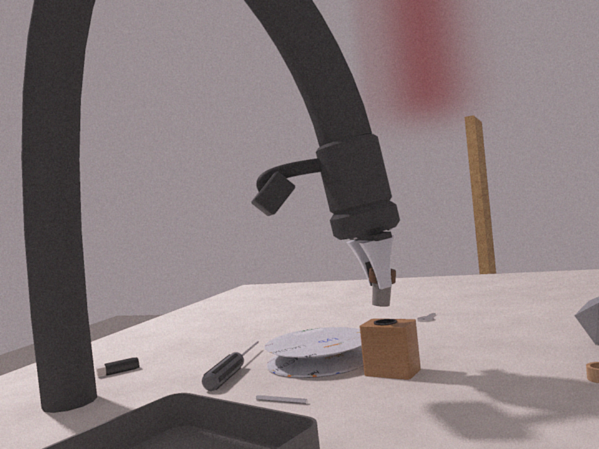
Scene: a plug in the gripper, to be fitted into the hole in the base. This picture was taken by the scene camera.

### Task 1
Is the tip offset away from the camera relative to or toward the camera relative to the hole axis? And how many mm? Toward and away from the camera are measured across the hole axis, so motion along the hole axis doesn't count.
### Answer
Can't tell exactly from this view: probably between 10.0 mm toward and 8.0 mm away. A closer look or another angle would help.
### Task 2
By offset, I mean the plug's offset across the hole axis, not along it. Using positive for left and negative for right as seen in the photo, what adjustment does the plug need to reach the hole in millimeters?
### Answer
-2.6 mm
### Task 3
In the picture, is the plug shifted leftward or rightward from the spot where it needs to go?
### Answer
It's shifted leftward.
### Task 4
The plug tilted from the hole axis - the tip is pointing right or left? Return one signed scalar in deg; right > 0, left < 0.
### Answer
-9
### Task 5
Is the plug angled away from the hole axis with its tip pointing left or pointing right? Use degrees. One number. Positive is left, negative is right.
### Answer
9
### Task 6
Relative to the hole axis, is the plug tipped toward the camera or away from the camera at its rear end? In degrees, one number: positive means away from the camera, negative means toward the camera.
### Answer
0
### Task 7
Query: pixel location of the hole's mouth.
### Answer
(385, 321)
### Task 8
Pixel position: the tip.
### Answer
(380, 304)
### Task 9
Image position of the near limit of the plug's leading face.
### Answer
(381, 306)
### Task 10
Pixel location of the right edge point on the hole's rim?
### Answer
(395, 320)
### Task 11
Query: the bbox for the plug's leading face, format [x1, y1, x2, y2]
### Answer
[371, 302, 389, 306]
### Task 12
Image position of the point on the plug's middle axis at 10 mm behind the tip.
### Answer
(381, 294)
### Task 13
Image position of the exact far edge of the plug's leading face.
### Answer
(380, 303)
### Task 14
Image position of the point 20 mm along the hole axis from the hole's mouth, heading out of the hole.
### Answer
(383, 301)
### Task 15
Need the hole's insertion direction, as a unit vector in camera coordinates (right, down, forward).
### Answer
[0.11, 0.99, 0.04]
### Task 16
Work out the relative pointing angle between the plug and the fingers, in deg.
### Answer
16°
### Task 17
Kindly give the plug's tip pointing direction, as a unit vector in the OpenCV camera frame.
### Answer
[-0.04, 1.00, 0.07]
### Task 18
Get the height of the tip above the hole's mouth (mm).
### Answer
17.8 mm
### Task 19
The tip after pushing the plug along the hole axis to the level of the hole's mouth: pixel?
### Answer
(382, 322)
